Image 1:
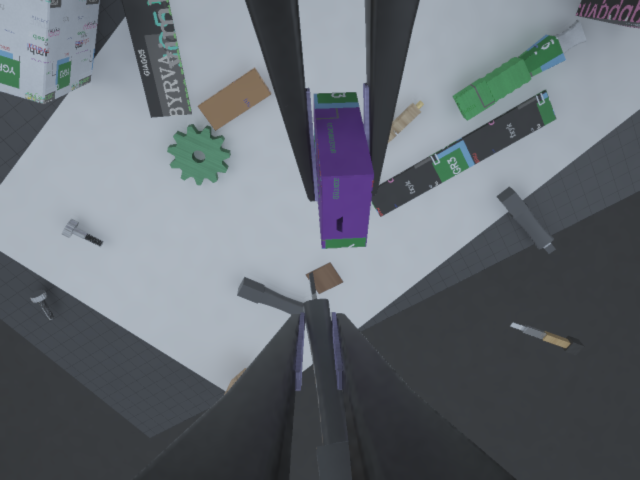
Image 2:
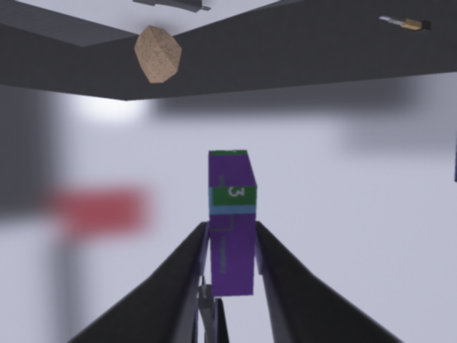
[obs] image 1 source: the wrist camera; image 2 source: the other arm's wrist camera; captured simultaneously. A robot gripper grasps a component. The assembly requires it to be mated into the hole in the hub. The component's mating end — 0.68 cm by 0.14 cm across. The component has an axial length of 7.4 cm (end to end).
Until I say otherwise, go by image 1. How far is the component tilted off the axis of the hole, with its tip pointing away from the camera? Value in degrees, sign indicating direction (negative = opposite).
-8
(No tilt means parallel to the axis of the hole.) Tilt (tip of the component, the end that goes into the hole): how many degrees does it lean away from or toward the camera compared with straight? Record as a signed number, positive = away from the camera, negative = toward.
-8°
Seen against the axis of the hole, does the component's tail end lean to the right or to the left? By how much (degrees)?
Right, 4°
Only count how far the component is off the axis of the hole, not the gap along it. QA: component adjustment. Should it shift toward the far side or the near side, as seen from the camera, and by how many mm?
Near side, 6.2 mm
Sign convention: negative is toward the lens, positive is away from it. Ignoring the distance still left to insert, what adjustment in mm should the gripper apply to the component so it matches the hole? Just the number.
-6.2
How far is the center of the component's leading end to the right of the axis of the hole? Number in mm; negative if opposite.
-11.6
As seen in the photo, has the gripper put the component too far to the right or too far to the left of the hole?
It has put it too far to the left.
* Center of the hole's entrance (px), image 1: [339, 224]
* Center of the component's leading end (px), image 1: [311, 276]
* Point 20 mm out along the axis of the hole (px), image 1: [345, 268]
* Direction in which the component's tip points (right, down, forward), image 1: [-0.15, -0.82, 0.56]
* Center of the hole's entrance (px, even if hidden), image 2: [225, 261]
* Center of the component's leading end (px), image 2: [202, 280]
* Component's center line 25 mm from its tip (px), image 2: [208, 310]
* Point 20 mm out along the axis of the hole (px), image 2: [225, 293]
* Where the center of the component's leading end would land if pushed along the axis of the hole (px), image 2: [201, 252]
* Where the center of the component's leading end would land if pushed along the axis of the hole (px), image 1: [308, 239]
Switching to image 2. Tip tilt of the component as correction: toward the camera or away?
As correction, the tip should be tilted 8° away from the camera.
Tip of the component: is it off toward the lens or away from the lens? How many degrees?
Toward the lens, 8°
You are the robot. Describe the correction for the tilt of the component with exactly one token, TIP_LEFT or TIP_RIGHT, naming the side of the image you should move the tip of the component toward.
TIP_RIGHT
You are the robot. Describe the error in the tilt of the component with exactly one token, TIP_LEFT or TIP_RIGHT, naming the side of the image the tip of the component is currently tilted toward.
TIP_LEFT
